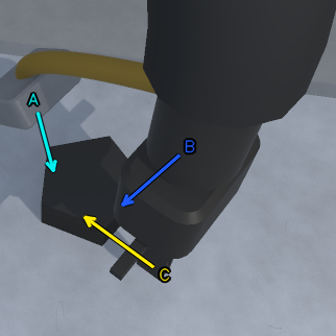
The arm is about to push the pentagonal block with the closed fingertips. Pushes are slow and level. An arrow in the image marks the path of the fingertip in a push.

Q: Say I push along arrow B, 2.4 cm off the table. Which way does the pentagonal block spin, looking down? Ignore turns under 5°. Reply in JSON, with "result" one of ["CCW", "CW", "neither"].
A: {"result": "CW"}
